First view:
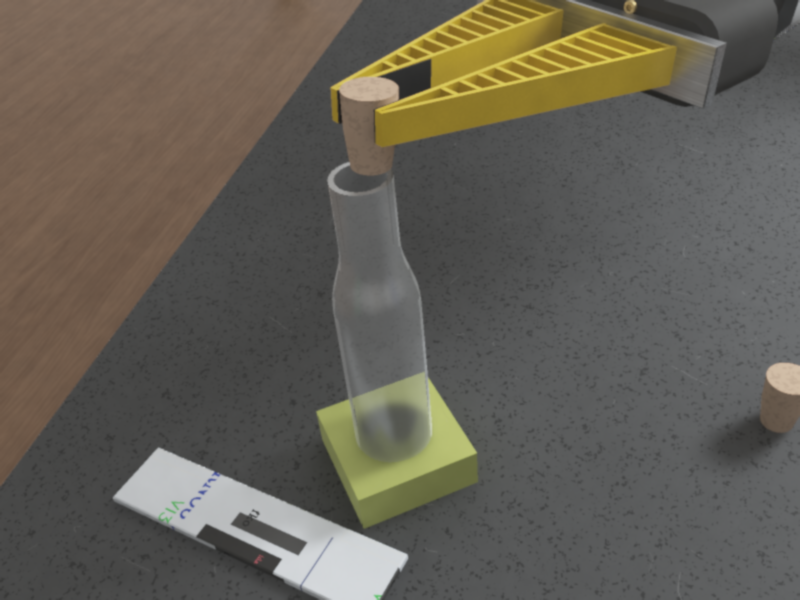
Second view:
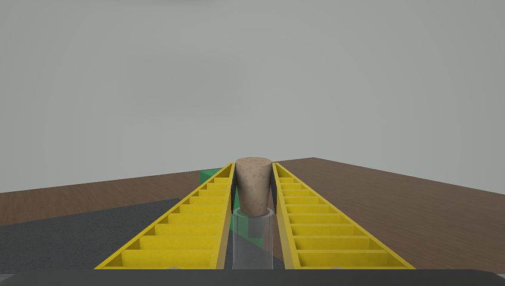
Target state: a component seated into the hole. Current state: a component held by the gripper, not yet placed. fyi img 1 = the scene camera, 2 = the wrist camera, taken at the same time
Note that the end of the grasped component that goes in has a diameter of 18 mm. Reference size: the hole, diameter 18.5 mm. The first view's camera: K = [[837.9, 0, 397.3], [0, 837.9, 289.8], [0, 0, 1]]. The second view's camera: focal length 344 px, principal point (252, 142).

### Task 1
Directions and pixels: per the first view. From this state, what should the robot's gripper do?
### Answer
Swing the component's rear end 5° left and 3° toward the camera, pivoting on its lower end. Move the component 4.2 mm left and 3.0 mm toward the camera. Then guide it straight in.
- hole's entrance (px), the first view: (360, 177)
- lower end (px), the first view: (371, 165)
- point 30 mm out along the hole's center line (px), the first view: (349, 97)
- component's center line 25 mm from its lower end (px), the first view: (369, 96)
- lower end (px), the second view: (253, 210)
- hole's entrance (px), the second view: (253, 211)
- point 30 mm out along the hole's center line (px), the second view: (254, 159)
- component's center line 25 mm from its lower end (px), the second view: (253, 166)
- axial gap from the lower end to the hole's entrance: 2.4 mm
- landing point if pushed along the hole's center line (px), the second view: (253, 214)
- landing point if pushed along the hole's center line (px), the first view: (371, 171)
